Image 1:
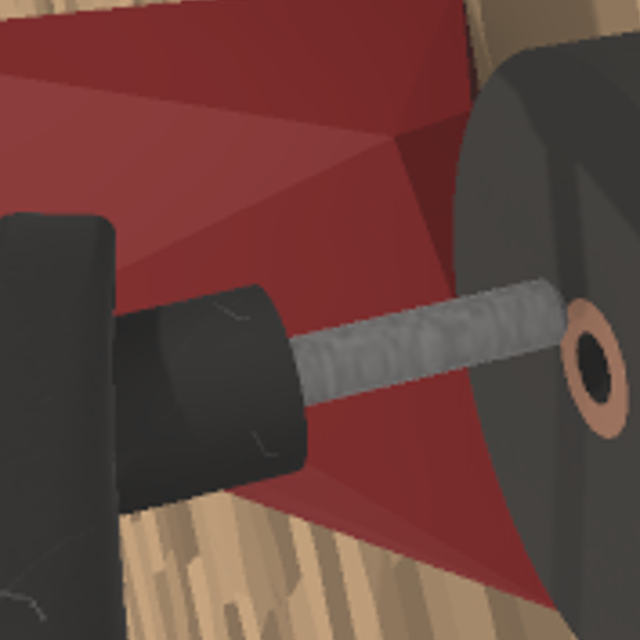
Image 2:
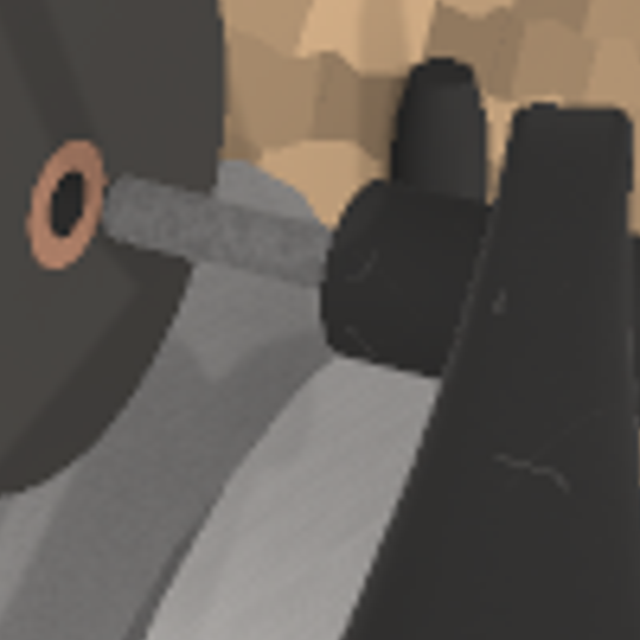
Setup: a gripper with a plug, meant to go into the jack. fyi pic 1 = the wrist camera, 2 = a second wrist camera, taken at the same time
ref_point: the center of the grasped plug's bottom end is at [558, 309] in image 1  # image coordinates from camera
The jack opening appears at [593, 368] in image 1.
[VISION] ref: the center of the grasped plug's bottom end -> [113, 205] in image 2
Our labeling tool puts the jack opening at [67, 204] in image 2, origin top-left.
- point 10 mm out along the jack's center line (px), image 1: [439, 401]
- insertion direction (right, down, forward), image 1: [0.95, -0.14, 0.28]
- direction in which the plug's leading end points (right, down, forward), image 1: [0.95, -0.18, 0.25]
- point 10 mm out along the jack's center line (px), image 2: [204, 245]
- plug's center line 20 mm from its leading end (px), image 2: [392, 275]
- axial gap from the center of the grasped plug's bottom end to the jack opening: 1 mm
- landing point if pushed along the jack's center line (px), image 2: [99, 201]
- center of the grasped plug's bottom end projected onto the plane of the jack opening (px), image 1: [574, 306]

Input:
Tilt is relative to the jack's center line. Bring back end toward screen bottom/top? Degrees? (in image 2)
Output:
Toward screen bottom, 1.8°

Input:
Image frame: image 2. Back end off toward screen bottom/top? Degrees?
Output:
Toward screen top, 1.8°

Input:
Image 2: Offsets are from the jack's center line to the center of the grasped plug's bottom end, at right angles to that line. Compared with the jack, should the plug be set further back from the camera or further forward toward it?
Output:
Further forward

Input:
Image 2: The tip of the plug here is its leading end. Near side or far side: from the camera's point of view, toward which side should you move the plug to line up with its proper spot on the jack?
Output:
Near side

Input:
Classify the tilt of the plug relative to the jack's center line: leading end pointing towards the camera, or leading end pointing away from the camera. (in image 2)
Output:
away

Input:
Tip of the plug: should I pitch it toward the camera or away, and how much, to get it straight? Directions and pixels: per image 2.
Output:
Toward, 1.8°

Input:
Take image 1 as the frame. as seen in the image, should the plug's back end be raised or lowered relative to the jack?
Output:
it should be raised.

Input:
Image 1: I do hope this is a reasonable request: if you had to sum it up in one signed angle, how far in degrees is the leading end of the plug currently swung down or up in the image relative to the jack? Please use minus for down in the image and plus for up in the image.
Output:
+1.7°
